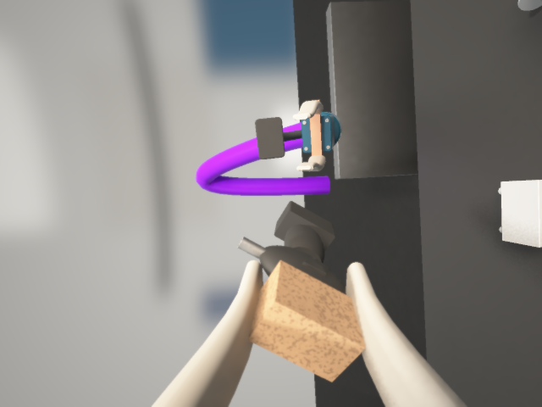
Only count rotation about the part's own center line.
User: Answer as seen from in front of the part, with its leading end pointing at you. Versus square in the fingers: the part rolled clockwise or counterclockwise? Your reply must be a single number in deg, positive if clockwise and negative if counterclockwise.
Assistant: -31
